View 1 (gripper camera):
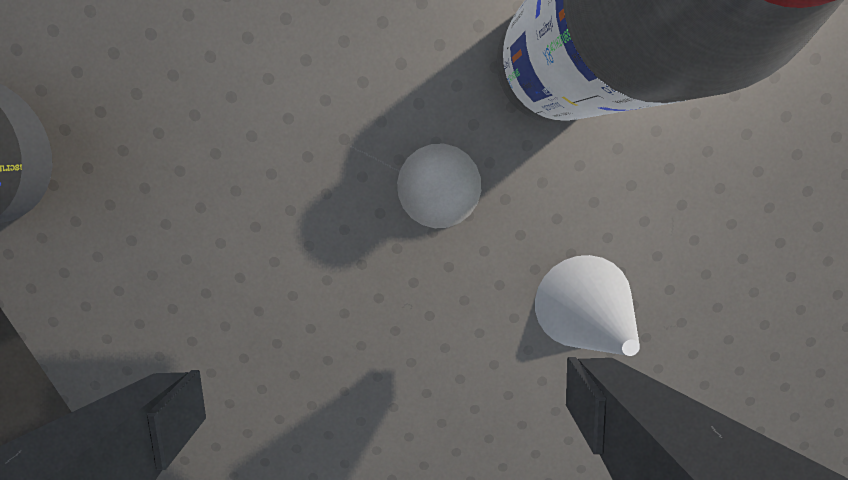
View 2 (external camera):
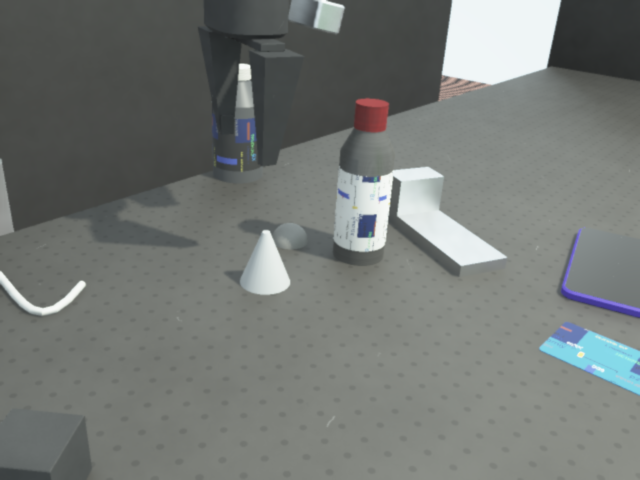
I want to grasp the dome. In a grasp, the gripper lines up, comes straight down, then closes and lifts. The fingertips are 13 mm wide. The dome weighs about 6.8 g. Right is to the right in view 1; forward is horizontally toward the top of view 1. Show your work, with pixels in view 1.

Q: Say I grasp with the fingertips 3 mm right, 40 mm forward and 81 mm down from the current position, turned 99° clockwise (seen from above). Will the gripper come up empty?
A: Open fingertips: (394, 294) and (419, 74)
Their height above the table: 12 mm
Way in: clear.
The fingers overlap it by 4 mm from their tips.
They meet a corner or a slope.
That's too steep for friction to hold.
Answer: Yes
